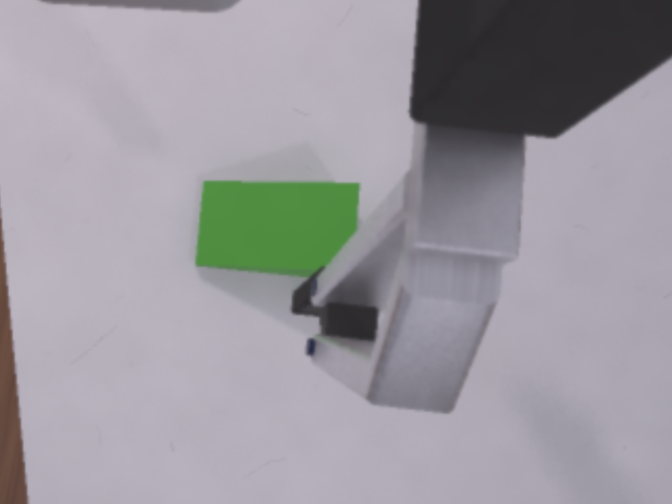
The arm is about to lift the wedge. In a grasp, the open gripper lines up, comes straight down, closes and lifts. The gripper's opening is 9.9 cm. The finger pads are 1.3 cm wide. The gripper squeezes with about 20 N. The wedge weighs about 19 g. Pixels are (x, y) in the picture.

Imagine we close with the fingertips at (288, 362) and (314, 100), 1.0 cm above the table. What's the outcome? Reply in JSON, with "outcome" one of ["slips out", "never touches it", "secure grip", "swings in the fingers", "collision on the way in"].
{"outcome": "secure grip"}
